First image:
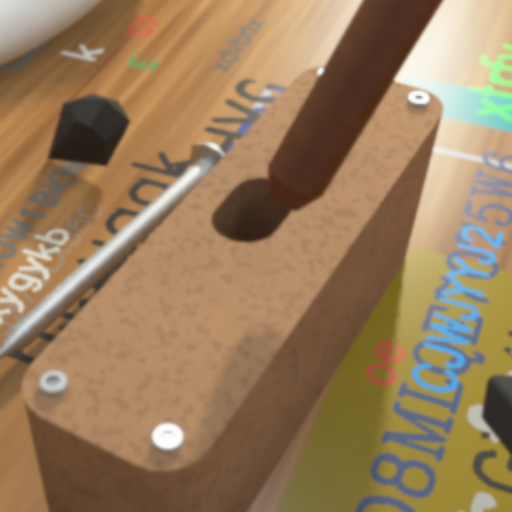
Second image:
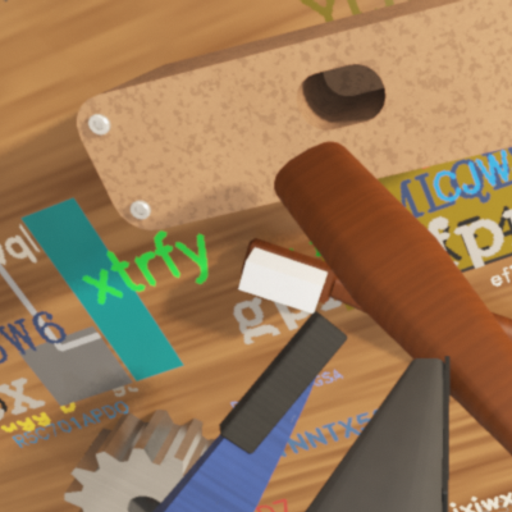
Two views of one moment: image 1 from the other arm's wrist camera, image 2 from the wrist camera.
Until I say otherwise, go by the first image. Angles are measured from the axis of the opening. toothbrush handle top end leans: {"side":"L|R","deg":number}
{"side":"R","deg":24}
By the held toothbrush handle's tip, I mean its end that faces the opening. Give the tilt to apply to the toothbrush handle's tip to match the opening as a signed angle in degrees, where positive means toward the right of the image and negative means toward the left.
+24°
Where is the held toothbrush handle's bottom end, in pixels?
(285, 197)
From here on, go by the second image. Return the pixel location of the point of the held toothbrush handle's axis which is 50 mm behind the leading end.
(422, 300)
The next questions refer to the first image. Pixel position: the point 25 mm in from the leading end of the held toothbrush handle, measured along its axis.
(375, 46)
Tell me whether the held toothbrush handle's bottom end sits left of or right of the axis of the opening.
right
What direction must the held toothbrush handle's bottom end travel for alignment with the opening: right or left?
left
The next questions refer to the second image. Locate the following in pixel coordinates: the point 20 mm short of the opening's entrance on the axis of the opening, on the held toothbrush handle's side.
(326, 120)
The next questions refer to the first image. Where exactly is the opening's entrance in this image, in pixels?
(254, 208)
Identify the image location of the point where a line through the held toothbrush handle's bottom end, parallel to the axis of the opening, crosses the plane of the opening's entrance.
(279, 254)
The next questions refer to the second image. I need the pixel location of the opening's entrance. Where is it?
(341, 97)
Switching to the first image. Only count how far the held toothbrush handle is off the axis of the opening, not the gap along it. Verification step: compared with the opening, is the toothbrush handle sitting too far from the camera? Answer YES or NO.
NO
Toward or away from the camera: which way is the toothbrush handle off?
Toward the camera
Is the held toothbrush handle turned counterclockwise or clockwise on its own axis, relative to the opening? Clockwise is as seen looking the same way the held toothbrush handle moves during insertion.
counterclockwise
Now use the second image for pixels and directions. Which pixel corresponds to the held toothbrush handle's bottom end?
(305, 165)
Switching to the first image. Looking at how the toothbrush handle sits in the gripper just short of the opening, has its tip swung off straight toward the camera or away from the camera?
Its tip has swung 19° toward the camera.
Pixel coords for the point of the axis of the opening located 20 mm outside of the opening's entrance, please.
(262, 108)
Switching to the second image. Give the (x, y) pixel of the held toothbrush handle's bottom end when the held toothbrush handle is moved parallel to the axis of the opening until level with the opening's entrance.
(315, 149)
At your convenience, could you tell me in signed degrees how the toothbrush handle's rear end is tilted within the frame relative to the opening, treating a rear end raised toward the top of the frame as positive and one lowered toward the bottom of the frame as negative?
-9°
